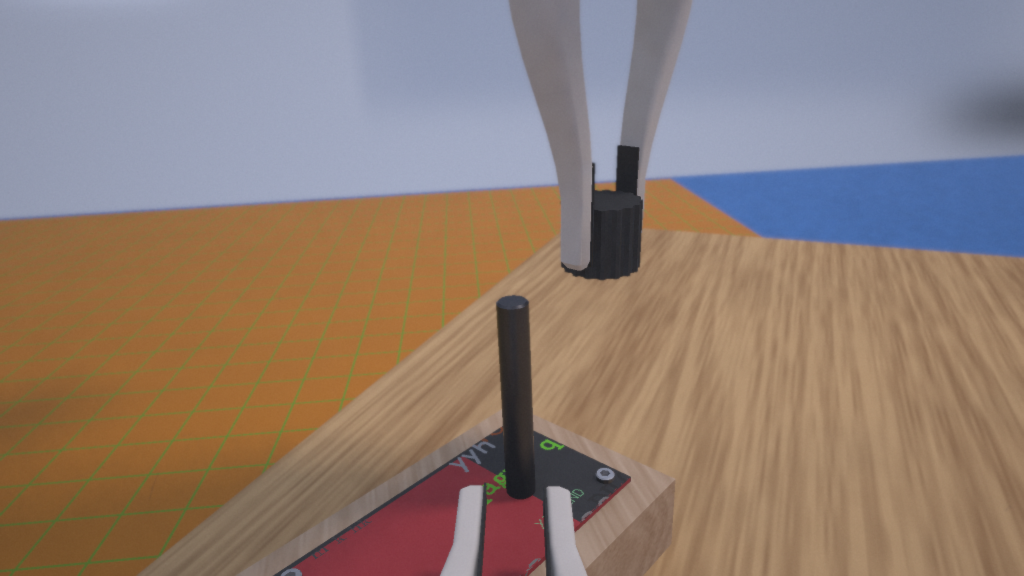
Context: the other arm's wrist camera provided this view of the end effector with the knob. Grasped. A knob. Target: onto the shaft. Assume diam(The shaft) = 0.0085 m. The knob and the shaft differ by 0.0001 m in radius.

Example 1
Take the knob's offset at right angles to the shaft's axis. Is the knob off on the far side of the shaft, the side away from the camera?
Yes
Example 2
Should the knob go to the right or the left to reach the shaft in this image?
The left
